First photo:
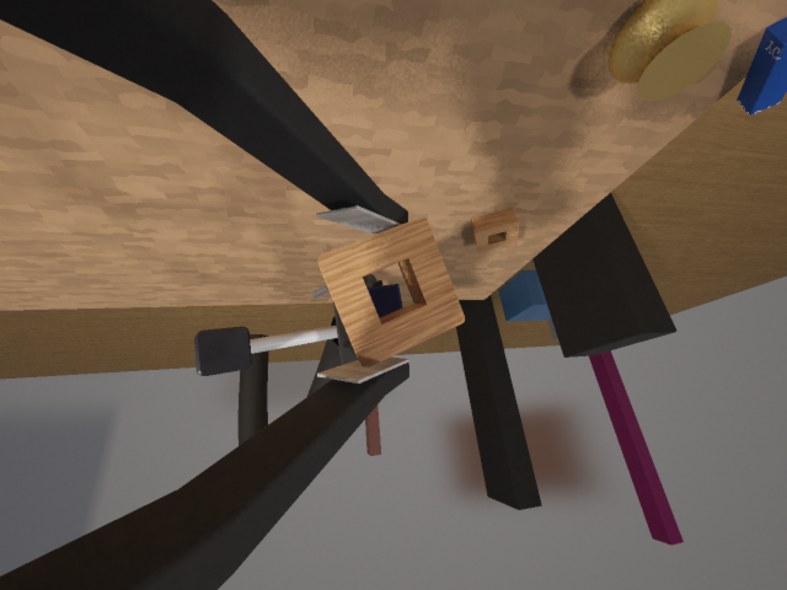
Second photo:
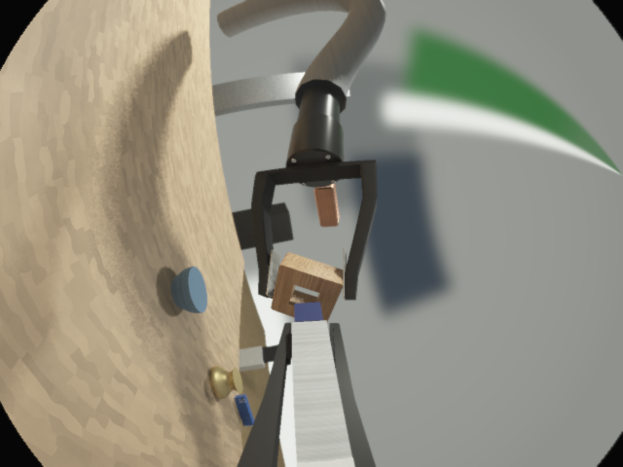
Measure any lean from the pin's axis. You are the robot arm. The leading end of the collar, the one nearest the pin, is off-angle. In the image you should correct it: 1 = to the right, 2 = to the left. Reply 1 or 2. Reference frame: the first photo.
1
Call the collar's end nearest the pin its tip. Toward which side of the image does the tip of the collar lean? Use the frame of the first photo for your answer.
Left
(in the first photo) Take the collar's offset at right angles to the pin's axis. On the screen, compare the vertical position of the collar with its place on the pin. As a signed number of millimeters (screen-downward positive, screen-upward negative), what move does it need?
+2 mm
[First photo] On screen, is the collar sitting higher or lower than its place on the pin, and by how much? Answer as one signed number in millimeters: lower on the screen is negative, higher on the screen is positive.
+2 mm
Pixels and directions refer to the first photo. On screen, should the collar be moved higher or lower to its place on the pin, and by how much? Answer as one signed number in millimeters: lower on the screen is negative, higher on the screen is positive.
-2 mm
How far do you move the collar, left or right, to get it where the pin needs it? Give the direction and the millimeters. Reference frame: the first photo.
2 mm right
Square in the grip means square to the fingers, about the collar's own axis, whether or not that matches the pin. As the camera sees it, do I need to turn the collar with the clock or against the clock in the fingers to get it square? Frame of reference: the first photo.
with
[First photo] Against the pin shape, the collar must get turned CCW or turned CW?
CW
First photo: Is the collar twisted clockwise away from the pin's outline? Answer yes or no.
No
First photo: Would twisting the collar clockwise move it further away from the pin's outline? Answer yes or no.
No
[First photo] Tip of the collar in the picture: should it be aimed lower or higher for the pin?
lower
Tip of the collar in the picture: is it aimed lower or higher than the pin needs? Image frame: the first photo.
higher
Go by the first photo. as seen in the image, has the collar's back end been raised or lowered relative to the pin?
it's been lowered.
